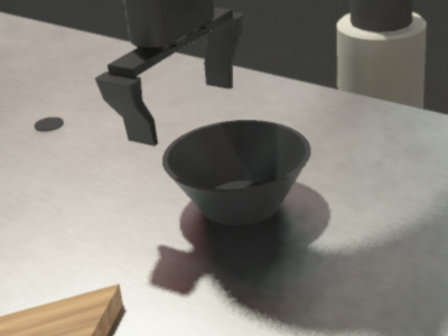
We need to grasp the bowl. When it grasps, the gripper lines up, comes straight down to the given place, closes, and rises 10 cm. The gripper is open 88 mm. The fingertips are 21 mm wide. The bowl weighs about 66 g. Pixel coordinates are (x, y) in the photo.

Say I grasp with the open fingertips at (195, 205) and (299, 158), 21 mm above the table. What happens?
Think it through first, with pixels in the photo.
Way in: a finger hits the bowl at (294, 133).
Answer: A finger hits the bowl on the way in.
